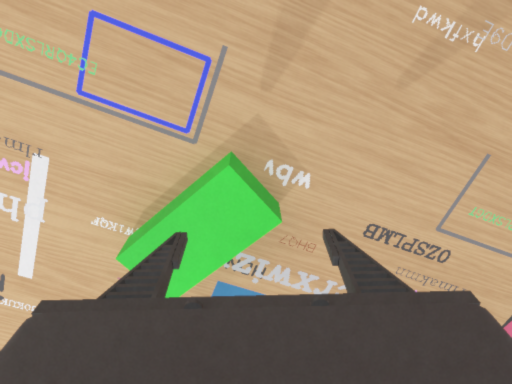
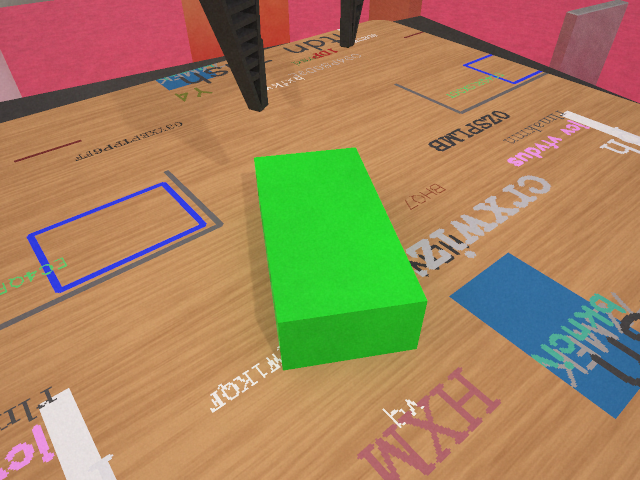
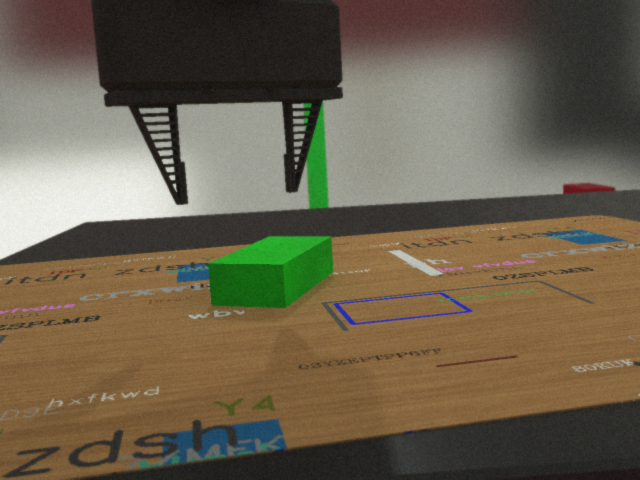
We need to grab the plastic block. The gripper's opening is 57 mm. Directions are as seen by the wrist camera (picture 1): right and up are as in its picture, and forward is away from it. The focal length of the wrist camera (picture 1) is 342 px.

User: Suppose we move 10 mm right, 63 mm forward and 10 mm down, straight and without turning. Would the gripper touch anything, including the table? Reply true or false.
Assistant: true

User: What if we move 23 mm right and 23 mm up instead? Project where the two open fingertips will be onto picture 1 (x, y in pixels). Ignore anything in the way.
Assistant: (241, 180) and (376, 177)

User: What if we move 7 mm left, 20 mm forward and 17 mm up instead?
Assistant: (181, 195) and (299, 193)

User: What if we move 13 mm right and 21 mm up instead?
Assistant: (218, 185) and (353, 182)

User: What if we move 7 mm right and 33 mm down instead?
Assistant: (204, 313) and (338, 310)

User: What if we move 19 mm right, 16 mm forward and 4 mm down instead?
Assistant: (234, 240) and (355, 238)

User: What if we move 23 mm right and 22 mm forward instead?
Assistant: (243, 230) and (359, 227)

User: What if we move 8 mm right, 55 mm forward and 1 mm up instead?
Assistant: (220, 222) and (318, 220)

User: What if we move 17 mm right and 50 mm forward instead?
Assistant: (234, 224) and (334, 222)
